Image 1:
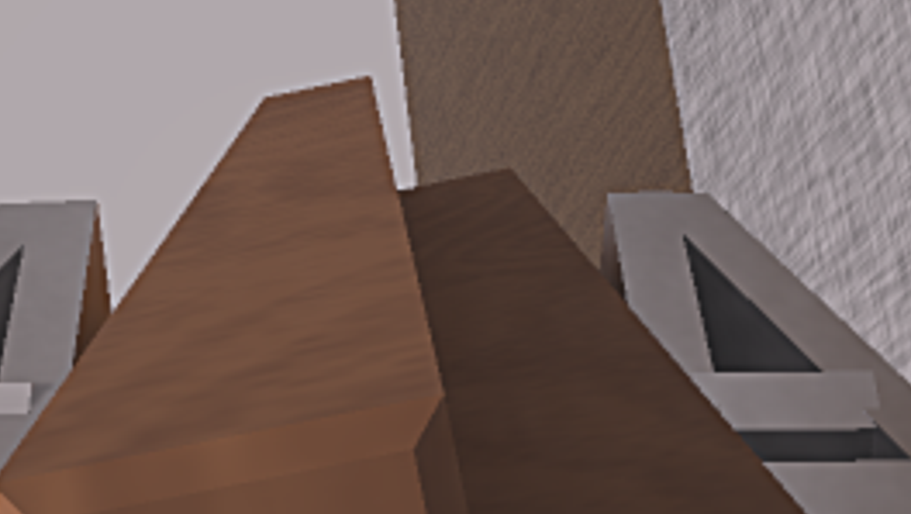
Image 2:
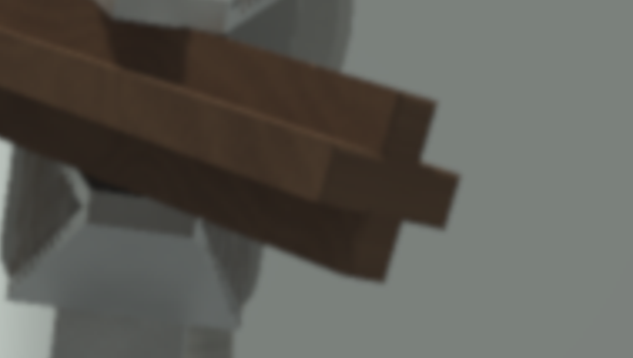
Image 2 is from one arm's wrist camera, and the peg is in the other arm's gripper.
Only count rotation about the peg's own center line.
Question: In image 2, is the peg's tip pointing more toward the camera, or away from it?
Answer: Toward
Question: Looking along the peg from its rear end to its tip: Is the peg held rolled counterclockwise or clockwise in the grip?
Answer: Counterclockwise
